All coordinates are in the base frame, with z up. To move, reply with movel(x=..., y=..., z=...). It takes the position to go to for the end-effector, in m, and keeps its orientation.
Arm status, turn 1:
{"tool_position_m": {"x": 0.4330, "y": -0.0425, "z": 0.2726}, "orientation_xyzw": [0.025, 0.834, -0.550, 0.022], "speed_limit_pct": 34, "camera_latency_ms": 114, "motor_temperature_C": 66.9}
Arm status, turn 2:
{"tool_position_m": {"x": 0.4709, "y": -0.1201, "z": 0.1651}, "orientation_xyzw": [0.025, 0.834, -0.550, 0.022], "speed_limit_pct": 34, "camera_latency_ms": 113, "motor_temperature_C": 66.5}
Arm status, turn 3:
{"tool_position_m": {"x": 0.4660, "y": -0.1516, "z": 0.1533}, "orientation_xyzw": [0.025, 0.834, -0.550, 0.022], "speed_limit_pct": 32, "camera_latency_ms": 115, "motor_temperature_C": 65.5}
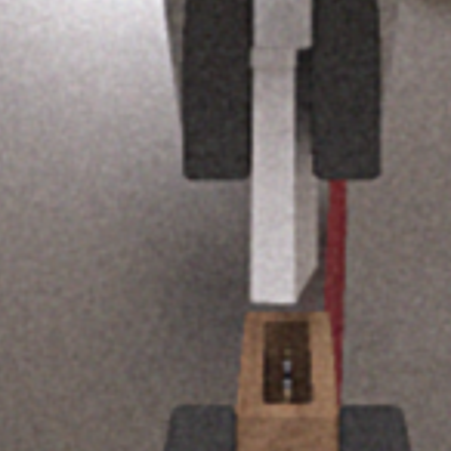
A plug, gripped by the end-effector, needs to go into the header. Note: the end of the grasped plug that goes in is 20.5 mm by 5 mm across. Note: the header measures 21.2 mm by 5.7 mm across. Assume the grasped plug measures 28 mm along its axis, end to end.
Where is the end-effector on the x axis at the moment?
0.4660 m
